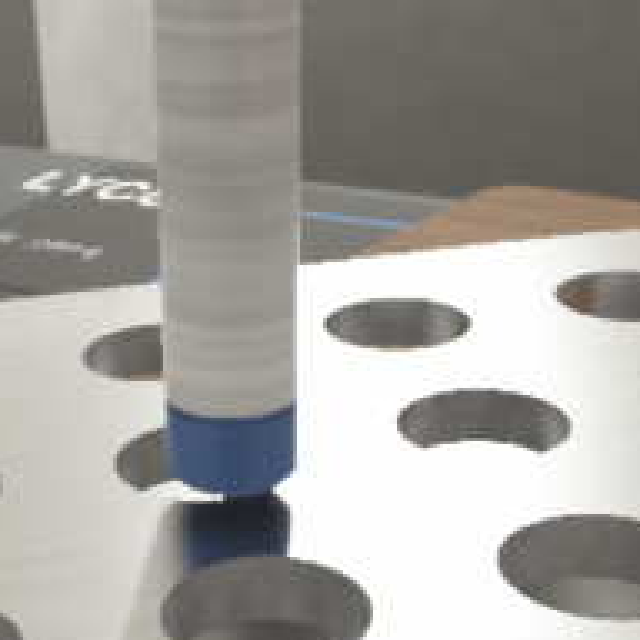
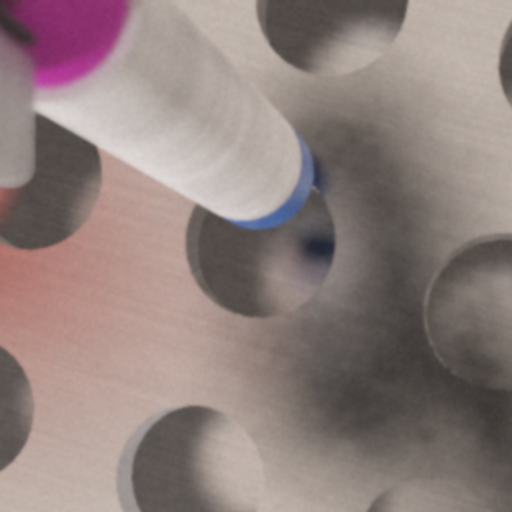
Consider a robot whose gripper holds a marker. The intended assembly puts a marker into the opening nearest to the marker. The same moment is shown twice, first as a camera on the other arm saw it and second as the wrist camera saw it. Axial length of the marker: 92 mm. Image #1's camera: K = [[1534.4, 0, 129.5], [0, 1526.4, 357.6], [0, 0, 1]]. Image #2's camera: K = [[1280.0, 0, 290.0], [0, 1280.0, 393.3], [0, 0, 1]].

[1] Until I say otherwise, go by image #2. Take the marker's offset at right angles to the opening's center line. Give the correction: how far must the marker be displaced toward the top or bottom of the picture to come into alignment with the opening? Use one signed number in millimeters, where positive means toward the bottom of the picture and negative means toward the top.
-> +8.1 mm

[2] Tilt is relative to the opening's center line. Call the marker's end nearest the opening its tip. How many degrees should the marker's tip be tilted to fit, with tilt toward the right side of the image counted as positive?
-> -2°

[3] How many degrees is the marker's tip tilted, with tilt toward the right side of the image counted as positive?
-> 2°
